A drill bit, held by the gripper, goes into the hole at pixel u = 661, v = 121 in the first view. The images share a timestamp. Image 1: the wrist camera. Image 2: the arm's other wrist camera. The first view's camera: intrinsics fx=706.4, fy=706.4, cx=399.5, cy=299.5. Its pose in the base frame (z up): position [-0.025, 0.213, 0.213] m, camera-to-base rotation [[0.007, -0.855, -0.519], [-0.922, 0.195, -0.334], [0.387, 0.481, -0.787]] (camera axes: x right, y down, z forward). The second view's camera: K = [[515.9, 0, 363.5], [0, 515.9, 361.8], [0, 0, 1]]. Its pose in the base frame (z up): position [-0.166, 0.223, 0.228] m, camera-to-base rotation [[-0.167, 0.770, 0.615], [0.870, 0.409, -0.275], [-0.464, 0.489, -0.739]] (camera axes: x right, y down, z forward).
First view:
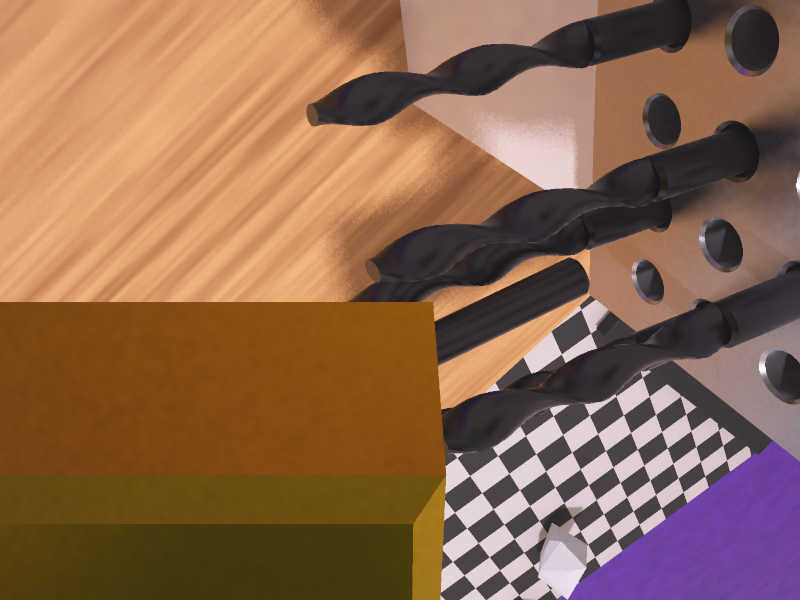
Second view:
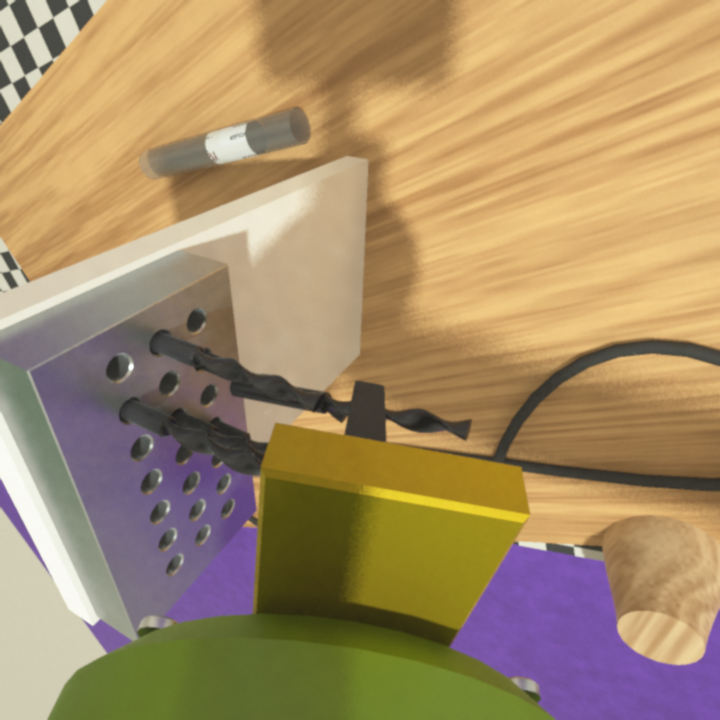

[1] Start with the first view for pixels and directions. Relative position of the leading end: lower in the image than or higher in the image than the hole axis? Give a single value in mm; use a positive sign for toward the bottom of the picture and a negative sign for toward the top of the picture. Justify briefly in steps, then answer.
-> Leading end at (580, 274), hole at (661, 121)
Gap along the axis ≈ 17.3 mm
Pushed straight in, it lands at (684, 236)
Its miss has a component of 116.6 px toward the bottom of the picture
Scale that way ≈ 7.25 px/mm
Offset = 116.6 / 7.25 = 16.1 mm
So: 16.1
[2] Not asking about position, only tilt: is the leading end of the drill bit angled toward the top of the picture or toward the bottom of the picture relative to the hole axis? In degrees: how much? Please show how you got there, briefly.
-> Leading end at (580, 274)
20 mm back along its center line: (447, 338)
If it were straight, that would be at (446, 322)
The difference has a component of 17.3 px toward the bottom of the picture
At about 7.76 px/mm, that's 17.3 / 7.76 = 2.2 mm
Its back end leans asin(2.2 / 20) = 6° that way, so its leading end points toward the top of the picture
So: Up, 6°
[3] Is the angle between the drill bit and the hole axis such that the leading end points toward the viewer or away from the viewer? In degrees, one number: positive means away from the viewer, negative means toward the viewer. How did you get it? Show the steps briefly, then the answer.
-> If it were straight, the drill bit would be seen about 61° from end-on
It's seen about 69° from end-on
Its back end leans 69 - 61 = 8° away from the viewer, so its leading end points toward the viewer
So: -8
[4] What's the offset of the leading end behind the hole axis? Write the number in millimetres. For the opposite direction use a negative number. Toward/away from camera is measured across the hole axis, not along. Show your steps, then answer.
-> The first view: leading end at (580, 274), hole at (661, 121)
The second view: leading end at (235, 386), hole at (209, 395)
Let g be the gap along the axis, d the offset away from the first view's camera, and s the offset downward in the first view
s ≈ 16.1 mm
In the first view it looks 14.2 mm out along the axis: 0.79 g + 0.61 d - 0.06 s = 14.2
In the second view it looks -4.9 mm across the axis (down is positive): -0.99 d - 0.15 s = -4.9
Solving: g = 17.3 mm, d = 2.5 mm
So: 2.5
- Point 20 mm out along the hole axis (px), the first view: (533, 160)
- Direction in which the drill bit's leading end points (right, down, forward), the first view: [0.90, -0.42, 0.12]
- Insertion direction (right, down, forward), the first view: [0.91, -0.32, 0.26]
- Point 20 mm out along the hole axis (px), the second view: (262, 417)
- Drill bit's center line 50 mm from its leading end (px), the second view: (411, 419)
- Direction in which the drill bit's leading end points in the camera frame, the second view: [-0.90, -0.13, 0.41]
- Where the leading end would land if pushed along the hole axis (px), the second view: (185, 366)
